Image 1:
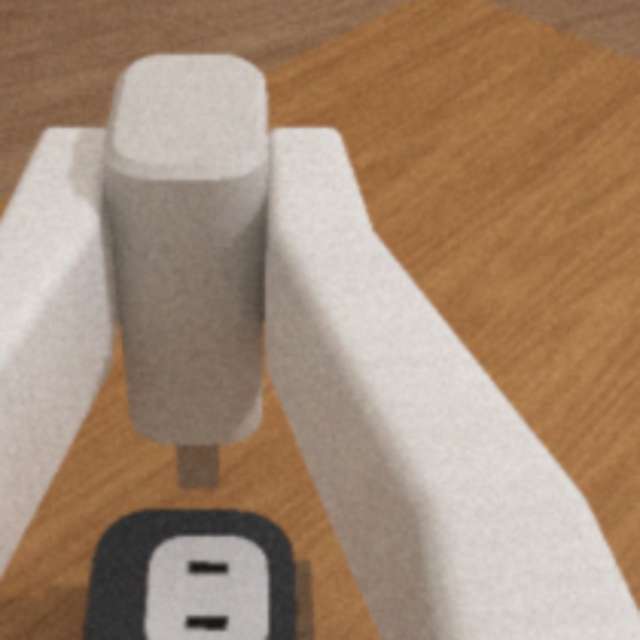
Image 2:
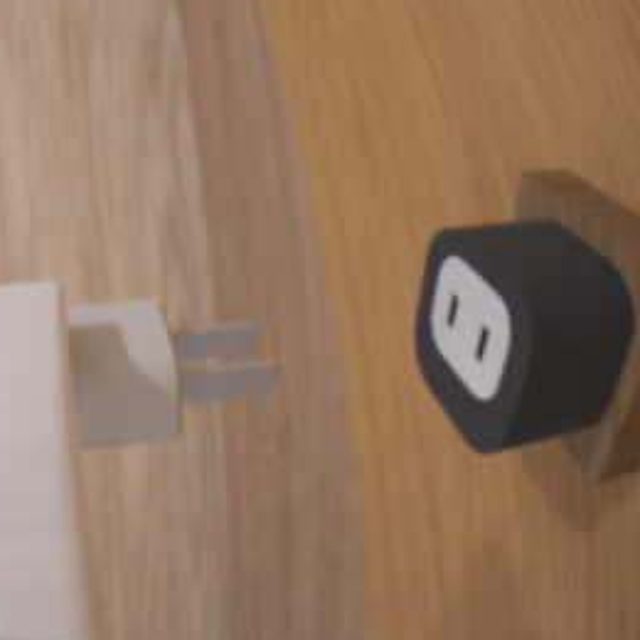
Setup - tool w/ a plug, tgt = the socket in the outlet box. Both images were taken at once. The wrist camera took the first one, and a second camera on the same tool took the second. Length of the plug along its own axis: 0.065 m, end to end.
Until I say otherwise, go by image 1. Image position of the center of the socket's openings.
(207, 595)
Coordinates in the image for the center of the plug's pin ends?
(200, 455)
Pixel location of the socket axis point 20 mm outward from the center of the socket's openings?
(204, 538)
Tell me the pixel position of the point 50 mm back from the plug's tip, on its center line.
(191, 207)
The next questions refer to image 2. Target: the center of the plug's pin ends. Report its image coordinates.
(265, 356)
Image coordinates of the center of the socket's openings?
(467, 327)
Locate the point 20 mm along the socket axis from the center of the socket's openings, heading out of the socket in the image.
(382, 339)
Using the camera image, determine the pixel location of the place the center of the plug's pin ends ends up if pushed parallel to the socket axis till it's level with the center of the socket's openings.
(468, 327)
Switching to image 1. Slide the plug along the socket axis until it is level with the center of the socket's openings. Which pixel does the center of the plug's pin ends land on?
(207, 596)
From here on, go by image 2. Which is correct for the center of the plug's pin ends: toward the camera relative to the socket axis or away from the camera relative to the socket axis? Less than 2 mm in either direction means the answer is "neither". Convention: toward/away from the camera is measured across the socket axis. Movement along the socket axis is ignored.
neither
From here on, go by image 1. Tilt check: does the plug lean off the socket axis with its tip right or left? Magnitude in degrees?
0 deg
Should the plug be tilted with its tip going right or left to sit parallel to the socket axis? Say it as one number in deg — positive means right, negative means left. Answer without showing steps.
0
